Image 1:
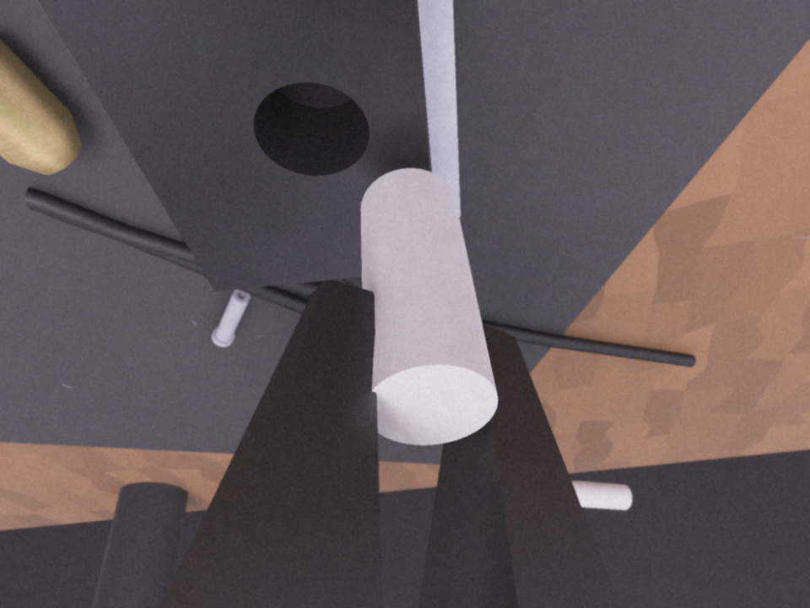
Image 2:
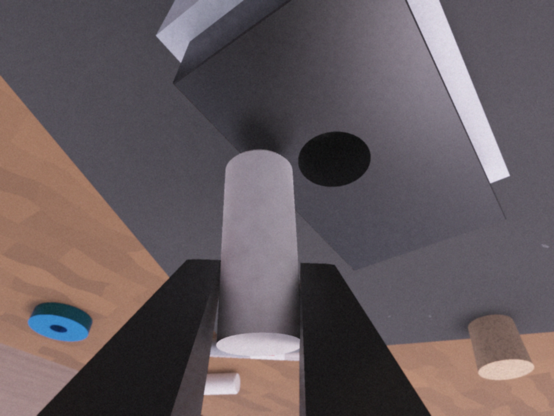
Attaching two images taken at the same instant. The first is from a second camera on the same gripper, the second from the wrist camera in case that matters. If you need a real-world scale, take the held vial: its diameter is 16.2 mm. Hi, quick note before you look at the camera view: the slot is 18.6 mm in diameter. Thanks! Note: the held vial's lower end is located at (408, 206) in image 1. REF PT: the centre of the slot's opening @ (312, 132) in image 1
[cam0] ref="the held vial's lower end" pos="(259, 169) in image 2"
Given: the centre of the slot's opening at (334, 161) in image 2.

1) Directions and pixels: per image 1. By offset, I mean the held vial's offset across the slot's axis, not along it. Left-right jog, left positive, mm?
16 mm
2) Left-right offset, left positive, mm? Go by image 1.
-16 mm
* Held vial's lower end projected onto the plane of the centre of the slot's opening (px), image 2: (260, 152)
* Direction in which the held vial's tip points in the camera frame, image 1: [-0.06, -0.70, 0.72]
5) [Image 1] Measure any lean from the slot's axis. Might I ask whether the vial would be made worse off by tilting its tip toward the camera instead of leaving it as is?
No
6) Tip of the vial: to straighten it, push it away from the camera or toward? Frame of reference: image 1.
Toward
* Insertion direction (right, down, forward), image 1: [-0.04, -0.81, 0.58]
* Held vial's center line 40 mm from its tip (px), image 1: (429, 394)
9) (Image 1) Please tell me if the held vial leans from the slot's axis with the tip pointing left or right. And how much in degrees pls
Left, 1 degree
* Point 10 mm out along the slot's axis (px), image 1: (308, 175)
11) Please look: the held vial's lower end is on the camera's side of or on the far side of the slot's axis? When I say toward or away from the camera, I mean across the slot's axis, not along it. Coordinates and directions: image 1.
Far side
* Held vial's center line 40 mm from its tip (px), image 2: (259, 334)
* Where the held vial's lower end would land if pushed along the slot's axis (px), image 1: (406, 181)
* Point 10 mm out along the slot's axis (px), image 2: (336, 188)
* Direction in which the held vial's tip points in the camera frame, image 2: [-0.03, -0.83, 0.55]
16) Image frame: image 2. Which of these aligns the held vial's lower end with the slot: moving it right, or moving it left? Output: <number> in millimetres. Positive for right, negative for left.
19
